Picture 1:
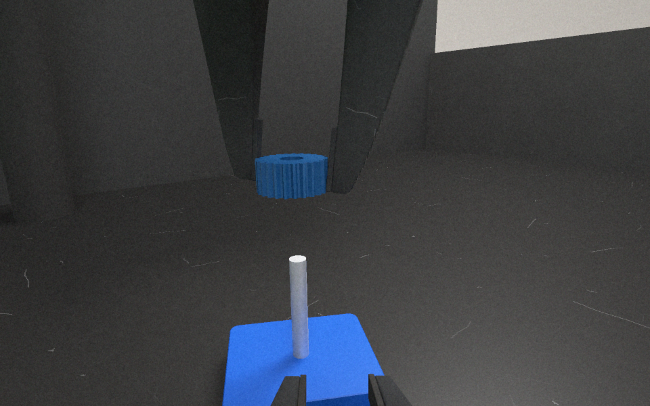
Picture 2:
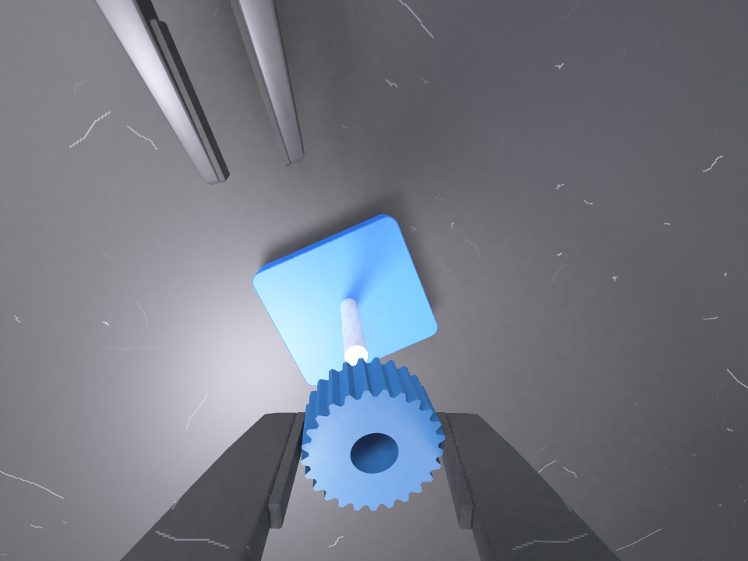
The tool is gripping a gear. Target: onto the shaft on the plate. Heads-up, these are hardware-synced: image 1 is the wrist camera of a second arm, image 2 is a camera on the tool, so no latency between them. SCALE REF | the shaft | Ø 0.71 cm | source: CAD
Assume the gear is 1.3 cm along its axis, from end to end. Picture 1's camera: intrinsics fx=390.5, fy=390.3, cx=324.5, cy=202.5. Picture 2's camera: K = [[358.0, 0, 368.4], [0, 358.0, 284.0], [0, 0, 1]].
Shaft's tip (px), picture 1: (297, 258)
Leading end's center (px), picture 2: (367, 413)
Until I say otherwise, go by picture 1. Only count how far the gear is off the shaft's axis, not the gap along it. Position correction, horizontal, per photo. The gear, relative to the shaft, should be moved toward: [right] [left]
Right
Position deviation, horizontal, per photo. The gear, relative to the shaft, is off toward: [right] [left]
Left
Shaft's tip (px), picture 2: (356, 356)
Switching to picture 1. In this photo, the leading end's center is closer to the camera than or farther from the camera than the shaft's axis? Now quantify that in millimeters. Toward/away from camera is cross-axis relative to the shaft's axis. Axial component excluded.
0.6 mm closer
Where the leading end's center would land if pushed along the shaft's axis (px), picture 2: (358, 353)
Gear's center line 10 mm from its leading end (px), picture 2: (373, 443)
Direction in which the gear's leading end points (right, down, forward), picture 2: [-0.10, -0.28, 0.96]
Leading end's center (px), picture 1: (292, 190)
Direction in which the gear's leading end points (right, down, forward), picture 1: [0.02, 0.97, 0.26]
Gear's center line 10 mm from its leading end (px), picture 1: (291, 165)
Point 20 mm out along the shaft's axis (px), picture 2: (361, 393)
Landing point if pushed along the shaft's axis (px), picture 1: (295, 259)
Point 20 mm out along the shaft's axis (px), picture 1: (295, 212)
